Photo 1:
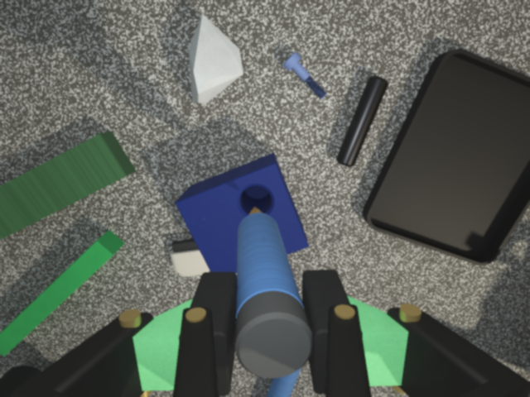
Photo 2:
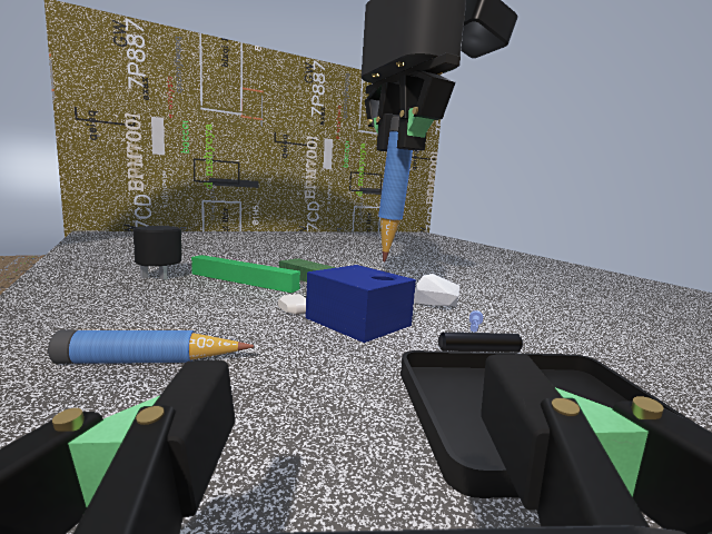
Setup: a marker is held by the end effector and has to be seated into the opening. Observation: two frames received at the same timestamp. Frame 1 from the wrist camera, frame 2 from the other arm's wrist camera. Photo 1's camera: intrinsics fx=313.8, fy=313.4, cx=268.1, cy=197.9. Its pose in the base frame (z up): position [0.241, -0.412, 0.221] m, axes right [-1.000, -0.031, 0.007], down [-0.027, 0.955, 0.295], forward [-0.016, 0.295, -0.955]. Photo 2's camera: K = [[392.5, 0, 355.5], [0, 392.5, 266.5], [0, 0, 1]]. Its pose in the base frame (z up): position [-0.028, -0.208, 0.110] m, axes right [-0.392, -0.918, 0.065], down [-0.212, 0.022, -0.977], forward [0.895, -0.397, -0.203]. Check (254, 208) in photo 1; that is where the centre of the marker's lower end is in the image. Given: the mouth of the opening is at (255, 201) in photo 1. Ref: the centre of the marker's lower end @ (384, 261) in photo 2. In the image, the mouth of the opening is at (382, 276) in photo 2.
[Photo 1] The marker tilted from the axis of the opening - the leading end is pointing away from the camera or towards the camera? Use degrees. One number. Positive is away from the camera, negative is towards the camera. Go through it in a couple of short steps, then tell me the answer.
Leading end at (254, 208)
50 mm back along its center line: (260, 245)
If it were straight, that would be at (250, 247)
The difference has a component of 3.4 px towards the camera
At about 2.19 px/mm, that's 3.4 / 2.19 = 1.6 mm
Its tail end leans asin(1.6 / 50) = 2° that way, so its leading end points away from the camera
Answer: 2
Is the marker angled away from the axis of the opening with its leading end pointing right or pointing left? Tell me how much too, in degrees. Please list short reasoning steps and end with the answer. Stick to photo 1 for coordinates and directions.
Leading end at (254, 208)
50 mm back along its center line: (260, 245)
If it were straight, that would be at (250, 247)
The difference has a component of 9.1 px right
At about 2.41 px/mm, that's 9.1 / 2.41 = 3.8 mm
Its tail end leans asin(3.8 / 50) = 4° that way, so its leading end points left
Answer: left, 4°
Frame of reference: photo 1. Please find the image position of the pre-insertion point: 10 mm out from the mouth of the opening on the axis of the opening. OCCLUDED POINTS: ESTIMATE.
(255, 207)
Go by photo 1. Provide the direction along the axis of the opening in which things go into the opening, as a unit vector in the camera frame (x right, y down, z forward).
[-0.01, -0.30, 0.96]
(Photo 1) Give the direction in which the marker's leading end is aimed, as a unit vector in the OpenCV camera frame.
[-0.09, -0.27, 0.96]
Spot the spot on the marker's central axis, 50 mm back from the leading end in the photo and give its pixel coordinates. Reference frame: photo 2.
(393, 199)
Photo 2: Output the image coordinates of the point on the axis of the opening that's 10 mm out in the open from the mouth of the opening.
(383, 264)
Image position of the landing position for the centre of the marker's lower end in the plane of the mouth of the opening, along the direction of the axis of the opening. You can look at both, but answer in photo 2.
(382, 276)
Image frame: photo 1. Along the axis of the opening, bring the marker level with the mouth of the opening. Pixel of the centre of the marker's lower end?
(255, 201)
